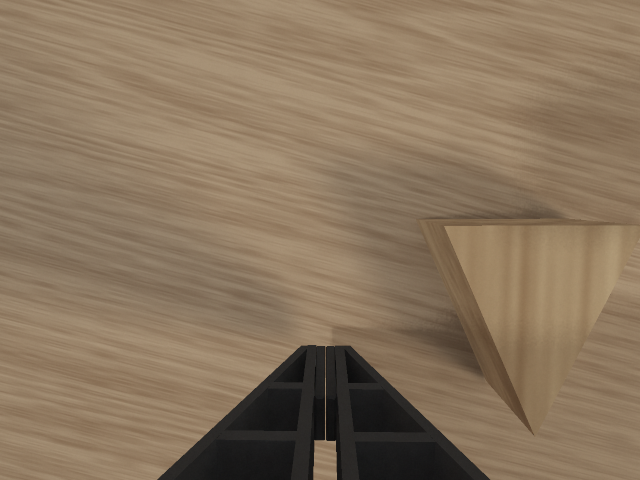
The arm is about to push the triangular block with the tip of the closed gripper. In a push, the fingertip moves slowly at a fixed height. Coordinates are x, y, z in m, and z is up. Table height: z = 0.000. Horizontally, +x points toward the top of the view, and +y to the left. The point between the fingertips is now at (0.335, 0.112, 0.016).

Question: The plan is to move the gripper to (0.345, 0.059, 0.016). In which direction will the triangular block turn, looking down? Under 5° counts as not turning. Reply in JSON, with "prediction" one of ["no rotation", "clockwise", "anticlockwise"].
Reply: {"prediction": "anticlockwise"}
